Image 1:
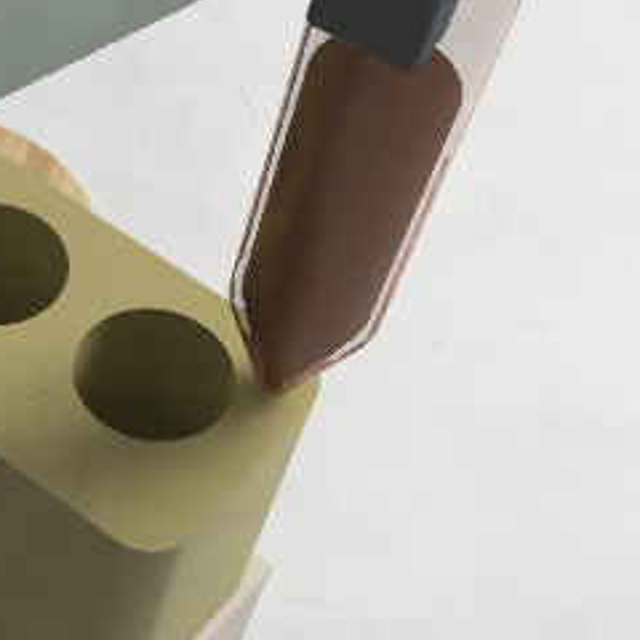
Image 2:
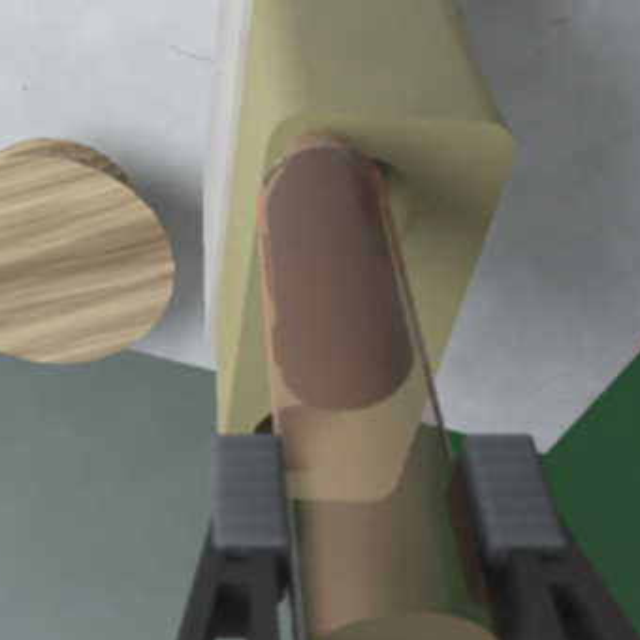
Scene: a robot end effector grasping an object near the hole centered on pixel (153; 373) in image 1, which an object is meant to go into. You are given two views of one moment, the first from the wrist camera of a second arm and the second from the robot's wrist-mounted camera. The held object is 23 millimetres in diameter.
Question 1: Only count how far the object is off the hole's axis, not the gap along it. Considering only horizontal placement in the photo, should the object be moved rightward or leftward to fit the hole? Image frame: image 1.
It should be moved leftward.
